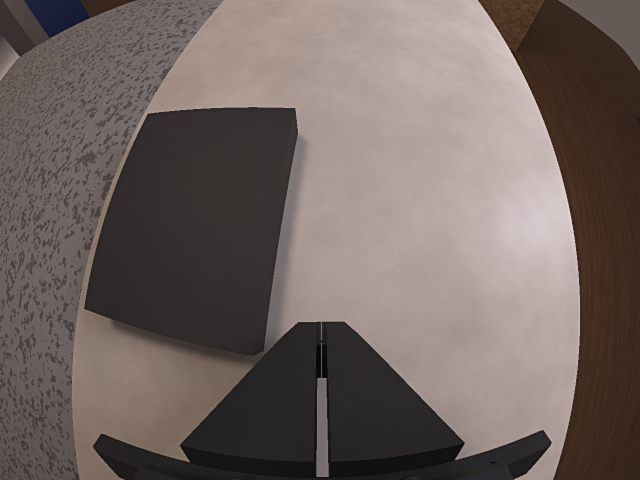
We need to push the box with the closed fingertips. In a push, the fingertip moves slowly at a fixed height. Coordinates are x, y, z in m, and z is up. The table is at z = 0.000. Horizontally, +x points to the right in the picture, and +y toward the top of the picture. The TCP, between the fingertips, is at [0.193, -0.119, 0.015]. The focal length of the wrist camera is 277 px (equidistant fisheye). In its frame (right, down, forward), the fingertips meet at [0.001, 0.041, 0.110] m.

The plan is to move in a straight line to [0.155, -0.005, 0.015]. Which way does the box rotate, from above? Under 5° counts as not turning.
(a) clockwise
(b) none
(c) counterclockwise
c

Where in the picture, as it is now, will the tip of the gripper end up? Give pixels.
[254, 120]

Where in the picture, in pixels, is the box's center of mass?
[187, 212]

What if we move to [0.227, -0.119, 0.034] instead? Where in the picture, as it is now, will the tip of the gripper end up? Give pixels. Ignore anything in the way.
[415, 337]

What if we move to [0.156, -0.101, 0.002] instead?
[245, 297]

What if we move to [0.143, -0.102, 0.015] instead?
[210, 295]

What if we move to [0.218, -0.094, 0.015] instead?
[378, 279]
